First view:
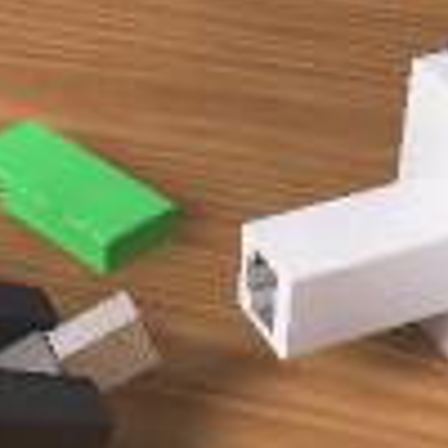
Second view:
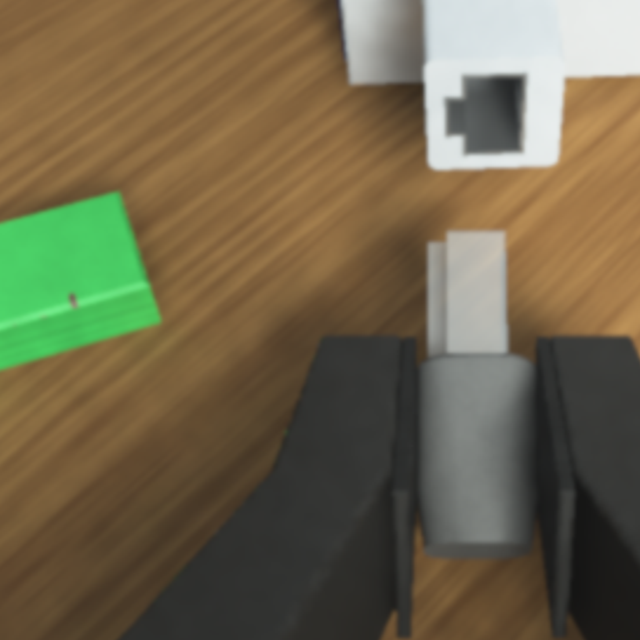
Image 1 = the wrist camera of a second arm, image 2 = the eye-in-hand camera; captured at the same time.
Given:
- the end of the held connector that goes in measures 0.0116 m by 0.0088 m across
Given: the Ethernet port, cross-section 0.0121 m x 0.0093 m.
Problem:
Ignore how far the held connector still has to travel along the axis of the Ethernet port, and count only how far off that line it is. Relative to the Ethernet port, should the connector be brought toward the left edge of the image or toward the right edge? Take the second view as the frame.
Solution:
It should be brought toward the right edge.
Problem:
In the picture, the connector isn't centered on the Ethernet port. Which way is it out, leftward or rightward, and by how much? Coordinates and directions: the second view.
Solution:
Leftward, 3.4 mm
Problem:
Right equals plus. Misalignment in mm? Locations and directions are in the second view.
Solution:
-3.4 mm
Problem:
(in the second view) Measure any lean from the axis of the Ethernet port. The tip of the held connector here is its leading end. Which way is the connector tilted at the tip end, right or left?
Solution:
Right
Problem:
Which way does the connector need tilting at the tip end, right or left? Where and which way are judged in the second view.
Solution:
Left
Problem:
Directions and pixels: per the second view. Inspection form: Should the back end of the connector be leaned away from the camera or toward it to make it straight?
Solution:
The back end should be leaned 20° toward the camera.
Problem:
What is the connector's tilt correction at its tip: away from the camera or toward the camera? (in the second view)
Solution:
The tip needs 20° away from the camera.
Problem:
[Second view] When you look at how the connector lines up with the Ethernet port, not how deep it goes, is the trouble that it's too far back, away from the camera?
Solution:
Yes
